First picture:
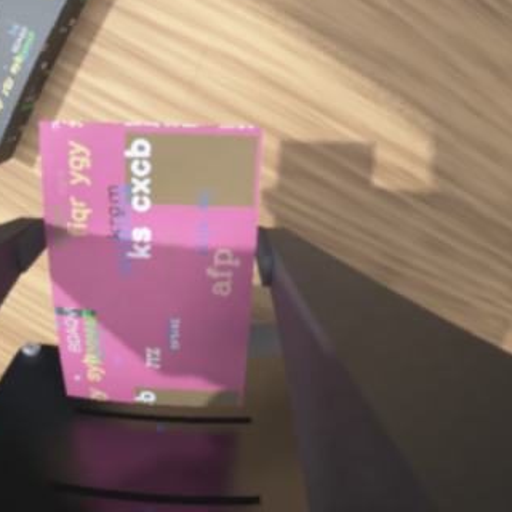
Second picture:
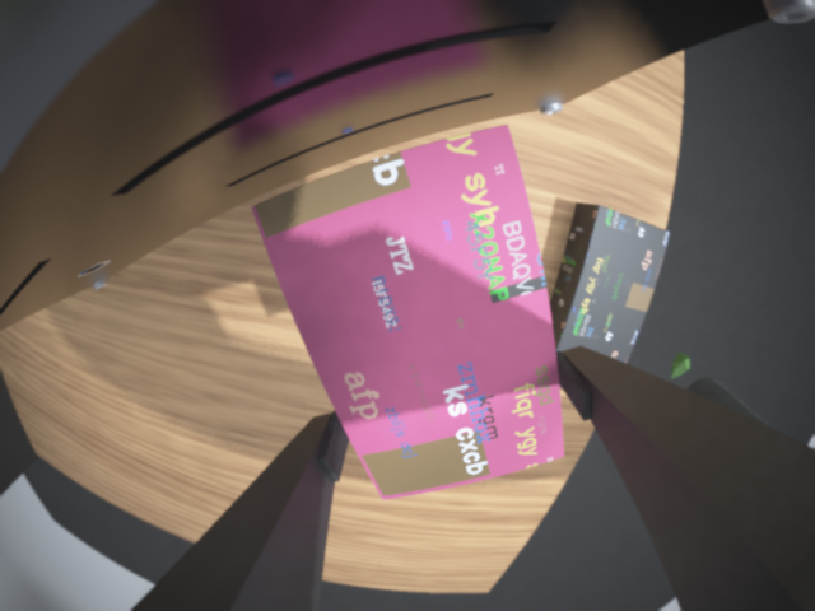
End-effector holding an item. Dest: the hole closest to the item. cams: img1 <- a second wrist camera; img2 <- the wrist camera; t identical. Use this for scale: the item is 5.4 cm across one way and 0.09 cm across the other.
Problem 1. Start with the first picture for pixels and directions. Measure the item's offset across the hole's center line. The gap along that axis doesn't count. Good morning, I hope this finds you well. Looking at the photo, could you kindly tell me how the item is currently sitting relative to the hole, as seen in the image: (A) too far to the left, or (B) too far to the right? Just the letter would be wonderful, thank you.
A

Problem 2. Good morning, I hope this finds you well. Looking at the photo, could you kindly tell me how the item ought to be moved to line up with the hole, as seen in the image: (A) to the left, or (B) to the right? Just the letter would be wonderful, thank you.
B
